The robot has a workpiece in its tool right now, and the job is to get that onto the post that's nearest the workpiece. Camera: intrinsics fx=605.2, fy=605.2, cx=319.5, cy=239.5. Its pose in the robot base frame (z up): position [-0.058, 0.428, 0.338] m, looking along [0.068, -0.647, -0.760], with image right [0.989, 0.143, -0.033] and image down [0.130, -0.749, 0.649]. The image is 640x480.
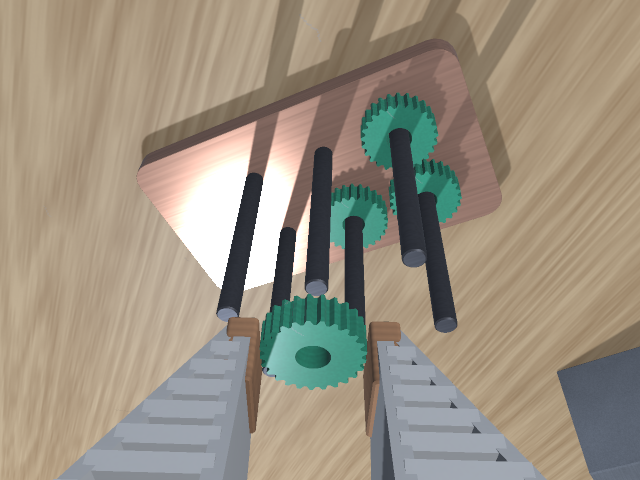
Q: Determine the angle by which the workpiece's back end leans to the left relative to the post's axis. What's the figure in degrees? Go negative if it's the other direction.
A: -1
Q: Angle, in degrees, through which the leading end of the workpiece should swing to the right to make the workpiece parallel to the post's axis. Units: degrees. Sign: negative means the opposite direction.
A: 1
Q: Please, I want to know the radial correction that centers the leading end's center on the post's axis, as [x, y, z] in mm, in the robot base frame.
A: [0.4, -3.1, 0.0]
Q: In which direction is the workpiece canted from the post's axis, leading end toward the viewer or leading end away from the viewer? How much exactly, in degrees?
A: 0°
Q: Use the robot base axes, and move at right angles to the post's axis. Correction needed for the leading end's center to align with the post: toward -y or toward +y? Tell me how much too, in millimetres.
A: 3.1 mm -y
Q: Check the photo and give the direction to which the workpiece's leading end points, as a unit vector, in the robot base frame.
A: [-0.02, 0.00, -1.00]
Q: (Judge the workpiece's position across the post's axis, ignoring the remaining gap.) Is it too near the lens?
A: Yes
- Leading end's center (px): (313, 330)
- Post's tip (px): (316, 288)
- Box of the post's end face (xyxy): [304, 280, 328, 297]
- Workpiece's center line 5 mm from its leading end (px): (313, 347)
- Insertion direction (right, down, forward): [0.03, -0.65, 0.76]
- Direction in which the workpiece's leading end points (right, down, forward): [0.02, -0.65, 0.76]
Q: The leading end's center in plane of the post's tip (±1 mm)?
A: No
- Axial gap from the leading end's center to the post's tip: 16.4 mm
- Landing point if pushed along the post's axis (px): (316, 279)
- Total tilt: 1°
